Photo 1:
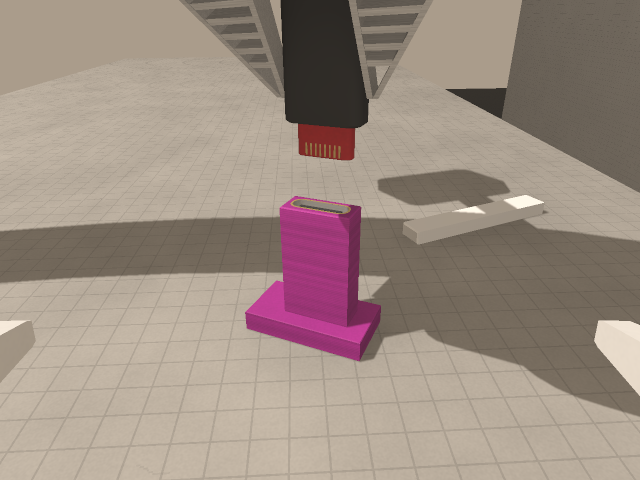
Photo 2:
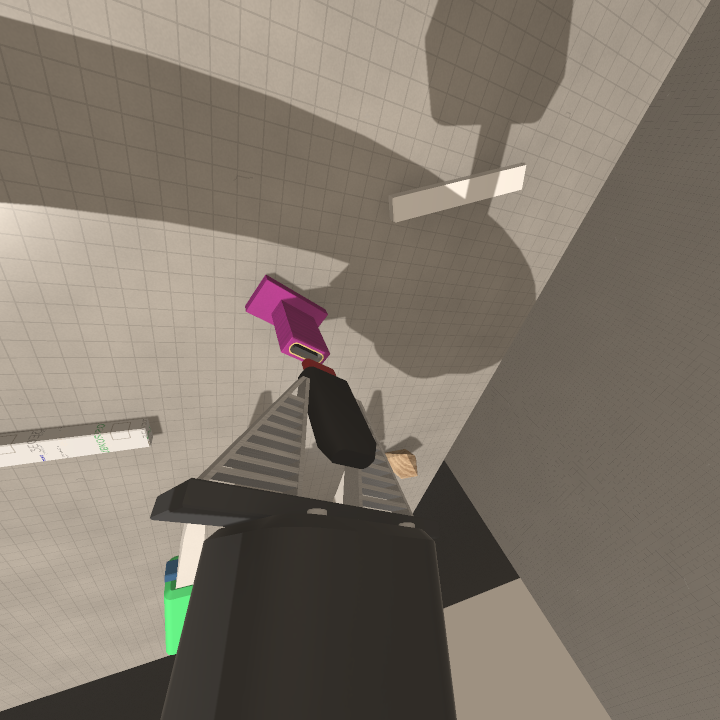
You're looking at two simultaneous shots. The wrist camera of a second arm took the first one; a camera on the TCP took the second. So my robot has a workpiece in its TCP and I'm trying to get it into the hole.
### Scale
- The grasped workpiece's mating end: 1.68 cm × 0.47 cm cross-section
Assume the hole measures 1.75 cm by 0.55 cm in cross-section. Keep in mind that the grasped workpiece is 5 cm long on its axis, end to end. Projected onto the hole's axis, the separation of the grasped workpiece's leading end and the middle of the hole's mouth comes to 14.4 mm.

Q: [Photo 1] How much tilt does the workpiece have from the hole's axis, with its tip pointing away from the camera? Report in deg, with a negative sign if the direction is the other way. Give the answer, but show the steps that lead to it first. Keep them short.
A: If it were straight, the workpiece would be seen about 73° from end-on
It's seen about 73° from end-on
Its tail end leans 73 - 73 = 0°
Answer: 0
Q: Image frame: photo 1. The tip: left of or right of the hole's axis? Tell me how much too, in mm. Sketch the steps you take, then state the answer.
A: Tip at (326, 156), hole at (320, 206)
Gap along the axis ≈ 14.4 mm
Pushed straight in, it lands at (326, 202)
Its miss has a component of 5.8 px right
Scale that way ≈ 3.35 px/mm
Offset = 5.8 / 3.35 = 1.7 mm
Answer: 1.7 mm right
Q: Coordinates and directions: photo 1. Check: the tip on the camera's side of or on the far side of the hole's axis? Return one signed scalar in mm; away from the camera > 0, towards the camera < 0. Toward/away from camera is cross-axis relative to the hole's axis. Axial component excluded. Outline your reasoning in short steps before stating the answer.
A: Photo 1: tip at (326, 156), hole at (320, 206)
Photo 2: tip at (318, 367), hole at (306, 353)
Let g be the gap along the axis, d the offset away from photo 1's camera, and s the offset to the right in photo 1
s ≈ 1.7 mm
In photo 1 it looks 14.3 mm out along the axis: 0.92 g + 0.39 d = 14.3
In photo 2 it looks 7.5 mm out along the axis: 0.6 g - 0.71 d + 0.36 s = 7.5
Solving: g = 14.5 mm, d = 2.5 mm
Answer: 2.5
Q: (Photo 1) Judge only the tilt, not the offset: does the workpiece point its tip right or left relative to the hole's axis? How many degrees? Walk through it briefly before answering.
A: Tip at (326, 156)
30 mm back along its center line: (325, 41)
If it were straight, that would be at (325, 41)
The difference has a component of 0.0 px right
At about 3.91 px/mm, that's 0.0 / 3.91 = 0.0 mm
Its tail end leans asin(0.0 / 30) = 0° that way
Answer: 0 deg
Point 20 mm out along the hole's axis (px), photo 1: (319, 139)
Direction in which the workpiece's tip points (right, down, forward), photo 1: [0.01, 0.89, 0.46]
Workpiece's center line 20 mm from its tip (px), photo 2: (330, 397)
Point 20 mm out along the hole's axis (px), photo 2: (316, 379)
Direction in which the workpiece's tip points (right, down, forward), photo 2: [-0.33, -0.58, 0.74]
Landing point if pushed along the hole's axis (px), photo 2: (311, 349)
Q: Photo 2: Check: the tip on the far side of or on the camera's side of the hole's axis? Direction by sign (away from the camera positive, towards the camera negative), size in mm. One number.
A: -1.5
